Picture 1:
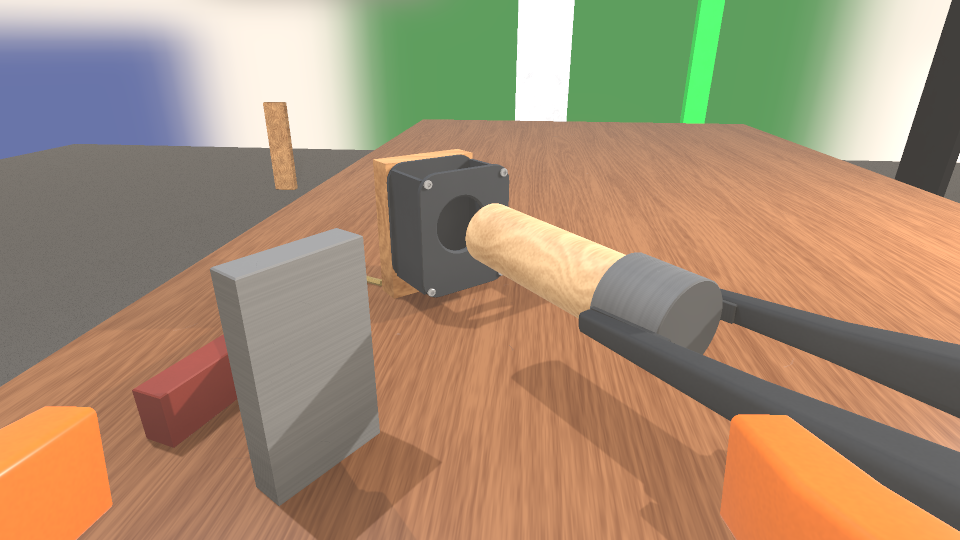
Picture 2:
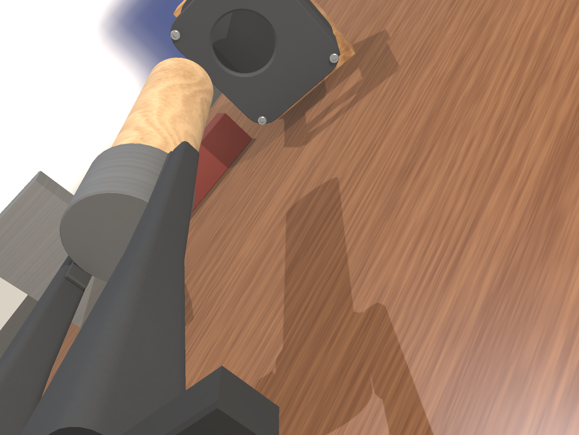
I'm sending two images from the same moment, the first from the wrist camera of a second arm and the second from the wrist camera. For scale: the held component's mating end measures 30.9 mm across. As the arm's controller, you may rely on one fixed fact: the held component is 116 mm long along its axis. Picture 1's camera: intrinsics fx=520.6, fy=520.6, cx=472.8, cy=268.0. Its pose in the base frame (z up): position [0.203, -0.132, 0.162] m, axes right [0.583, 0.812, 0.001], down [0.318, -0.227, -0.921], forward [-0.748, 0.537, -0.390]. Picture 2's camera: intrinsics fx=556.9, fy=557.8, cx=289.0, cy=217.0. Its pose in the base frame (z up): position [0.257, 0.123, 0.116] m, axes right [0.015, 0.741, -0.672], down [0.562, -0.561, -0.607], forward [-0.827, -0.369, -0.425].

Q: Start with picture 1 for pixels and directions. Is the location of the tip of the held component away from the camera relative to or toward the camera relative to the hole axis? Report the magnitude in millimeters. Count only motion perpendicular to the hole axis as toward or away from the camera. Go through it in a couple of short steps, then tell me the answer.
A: Picture 1: tip at (491, 233), hole at (461, 224)
Picture 2: tip at (180, 89), hole at (243, 44)
Let g be the gap along the axis, d the offset away from picture 1's camera, and s the offset downward in picture 1
s ≈ -2.3 mm
In picture 1 it looks 15.2 mm out along the axis: 0.62 g + 0.78 d = 15.2
In picture 2 it looks -25.3 mm across the axis (right is positive): 0.91 d + 0.42 s = -25.3
Solving: g = 58.2 mm, d = -26.7 mm
So: Toward, 26.7 mm
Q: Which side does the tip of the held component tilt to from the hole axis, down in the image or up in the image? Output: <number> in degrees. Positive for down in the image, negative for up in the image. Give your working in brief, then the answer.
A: Tip at (491, 233)
50 mm back along its center line: (558, 265)
If it were straight, that would be at (560, 263)
The difference has a component of 3.2 px down in the image
At about 2.3 px/mm, that's 3.2 / 2.3 = 1.4 mm
Its back end leans asin(1.4 / 50) = 2° that way, so its tip points up in the image
So: -2
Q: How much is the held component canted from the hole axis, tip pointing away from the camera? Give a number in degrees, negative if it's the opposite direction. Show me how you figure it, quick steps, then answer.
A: If it were straight, the held component would be seen about 42° from end-on
It's seen about 41° from end-on
Its back end leans 42 - 41 = 1° toward the camera, so its tip points away from the camera
So: 1
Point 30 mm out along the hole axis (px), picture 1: (491, 237)
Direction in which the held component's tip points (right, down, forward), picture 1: [-0.56, -0.34, 0.76]
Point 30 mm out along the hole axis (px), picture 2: (240, 61)
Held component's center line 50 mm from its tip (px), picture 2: (161, 139)
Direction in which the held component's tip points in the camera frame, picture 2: [0.00, -0.59, 0.81]
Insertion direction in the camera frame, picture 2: [-0.01, -0.56, 0.83]
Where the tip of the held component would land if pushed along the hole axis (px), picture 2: (196, 50)
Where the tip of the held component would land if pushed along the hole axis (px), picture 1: (430, 206)
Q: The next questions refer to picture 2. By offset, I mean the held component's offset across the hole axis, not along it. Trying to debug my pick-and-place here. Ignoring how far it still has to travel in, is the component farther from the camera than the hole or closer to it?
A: Farther
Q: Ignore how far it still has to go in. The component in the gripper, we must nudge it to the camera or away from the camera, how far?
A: To the camera, 12.3 mm.
